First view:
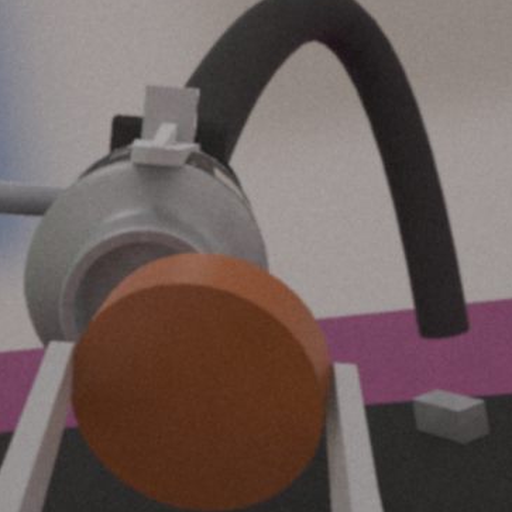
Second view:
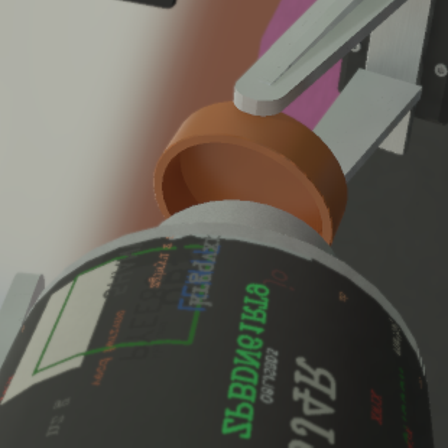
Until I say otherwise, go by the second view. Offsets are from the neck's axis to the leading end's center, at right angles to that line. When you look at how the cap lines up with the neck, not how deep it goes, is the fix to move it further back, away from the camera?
No
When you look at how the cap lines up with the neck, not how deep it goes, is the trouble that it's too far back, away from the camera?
Yes
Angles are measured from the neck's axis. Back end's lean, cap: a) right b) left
a
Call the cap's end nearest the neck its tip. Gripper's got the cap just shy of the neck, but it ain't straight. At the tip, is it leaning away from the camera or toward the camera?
Away
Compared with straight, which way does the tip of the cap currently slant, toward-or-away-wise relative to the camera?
Away from the camera
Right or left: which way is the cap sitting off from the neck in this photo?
left
